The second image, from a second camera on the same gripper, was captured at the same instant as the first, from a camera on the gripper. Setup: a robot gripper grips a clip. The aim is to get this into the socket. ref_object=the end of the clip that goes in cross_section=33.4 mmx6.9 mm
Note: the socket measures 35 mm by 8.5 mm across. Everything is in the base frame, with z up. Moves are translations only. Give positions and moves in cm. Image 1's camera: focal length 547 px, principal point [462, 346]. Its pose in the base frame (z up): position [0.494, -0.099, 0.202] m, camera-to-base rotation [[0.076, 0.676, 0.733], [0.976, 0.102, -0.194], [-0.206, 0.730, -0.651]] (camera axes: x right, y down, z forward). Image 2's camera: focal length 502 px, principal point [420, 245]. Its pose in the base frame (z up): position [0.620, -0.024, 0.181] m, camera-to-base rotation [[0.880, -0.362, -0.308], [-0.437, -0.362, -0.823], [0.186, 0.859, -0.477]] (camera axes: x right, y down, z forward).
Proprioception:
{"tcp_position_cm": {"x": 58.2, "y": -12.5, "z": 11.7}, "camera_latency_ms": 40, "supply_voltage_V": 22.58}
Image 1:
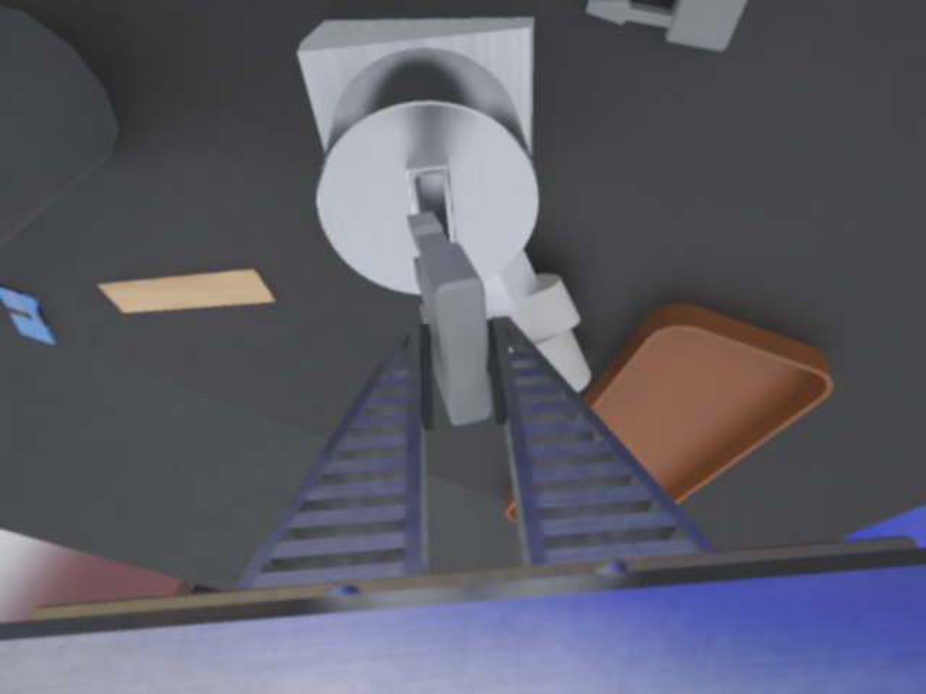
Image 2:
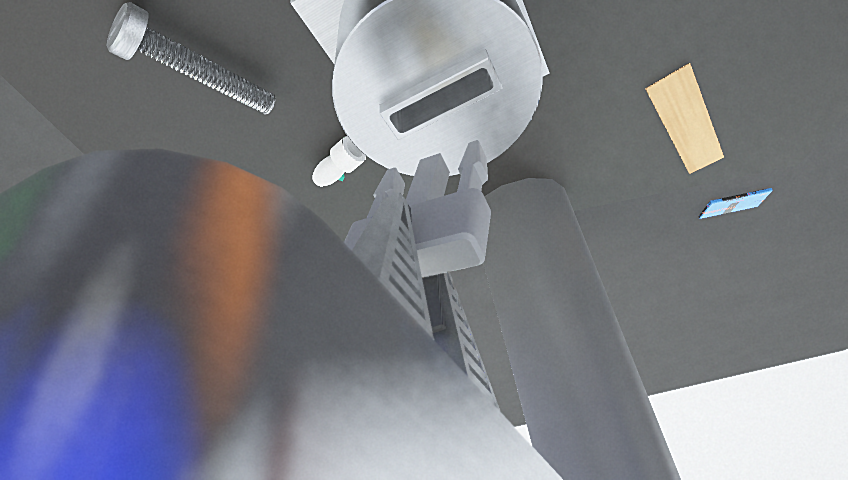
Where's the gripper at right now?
{"x": 58.2, "y": -12.5, "z": 11.7}

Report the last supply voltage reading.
22.58 V

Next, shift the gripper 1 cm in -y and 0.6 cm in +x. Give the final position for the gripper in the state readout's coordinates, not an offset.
{"x": 58.8, "y": -13.5, "z": 11.7}

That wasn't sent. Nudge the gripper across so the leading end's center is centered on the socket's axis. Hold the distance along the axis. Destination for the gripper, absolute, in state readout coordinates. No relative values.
{"x": 58.8, "y": -12.3, "z": 11.6}
